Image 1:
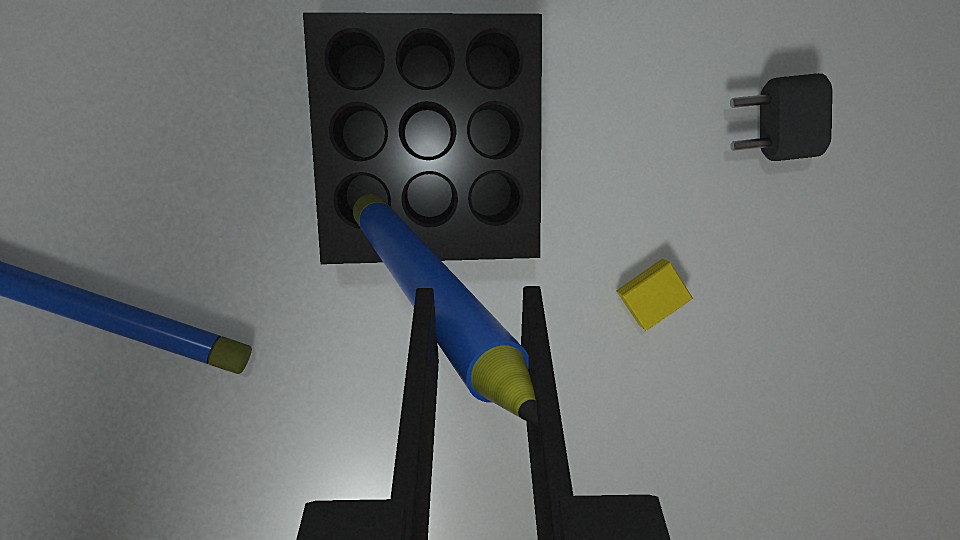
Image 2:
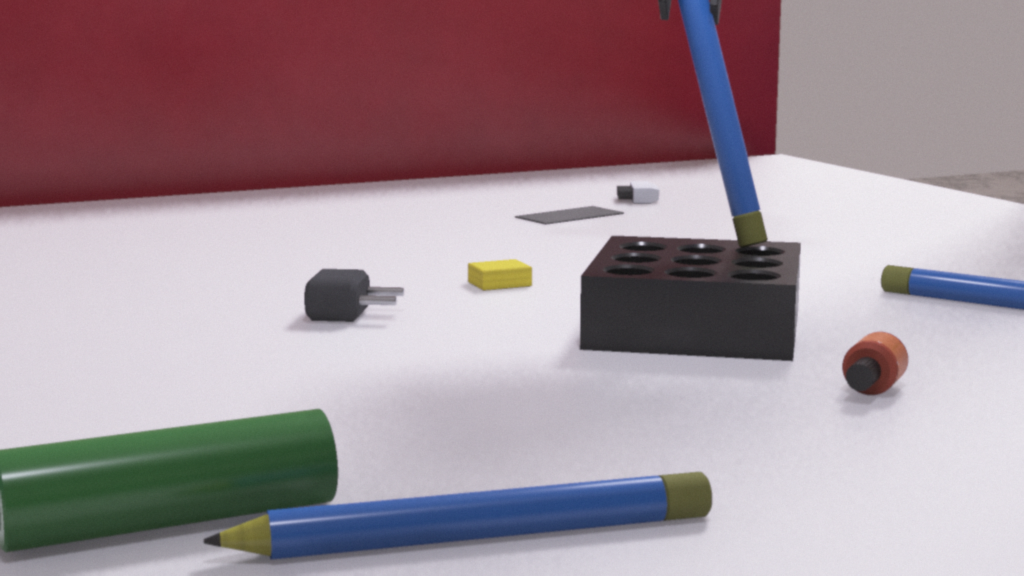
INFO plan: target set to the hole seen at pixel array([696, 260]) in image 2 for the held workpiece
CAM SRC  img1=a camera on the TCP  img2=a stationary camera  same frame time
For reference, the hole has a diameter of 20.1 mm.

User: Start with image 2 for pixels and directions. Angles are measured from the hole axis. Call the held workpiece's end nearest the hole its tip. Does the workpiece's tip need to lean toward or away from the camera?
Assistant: It needs to lean away from the camera.
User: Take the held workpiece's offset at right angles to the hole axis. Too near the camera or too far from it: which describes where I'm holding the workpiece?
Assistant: Too far from it.
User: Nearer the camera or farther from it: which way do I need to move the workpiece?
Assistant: Nearer the camera.
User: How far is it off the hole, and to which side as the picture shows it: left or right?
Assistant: 26 mm to the right
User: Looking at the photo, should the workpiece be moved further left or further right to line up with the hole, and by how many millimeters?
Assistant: Further left, 26 mm
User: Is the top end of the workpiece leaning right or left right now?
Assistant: Left
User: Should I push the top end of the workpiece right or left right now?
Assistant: Right
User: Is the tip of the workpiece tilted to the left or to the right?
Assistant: The tip is tilted to the right.
